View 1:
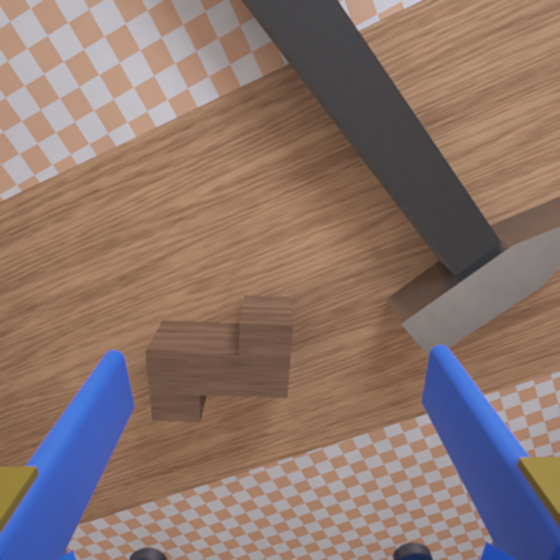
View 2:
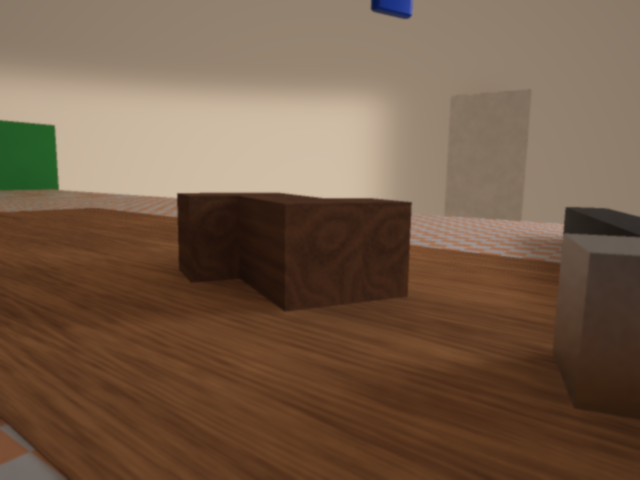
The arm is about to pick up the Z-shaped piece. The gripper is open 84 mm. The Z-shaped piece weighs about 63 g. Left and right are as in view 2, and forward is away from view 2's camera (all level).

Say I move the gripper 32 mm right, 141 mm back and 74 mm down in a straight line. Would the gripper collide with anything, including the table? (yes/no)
no
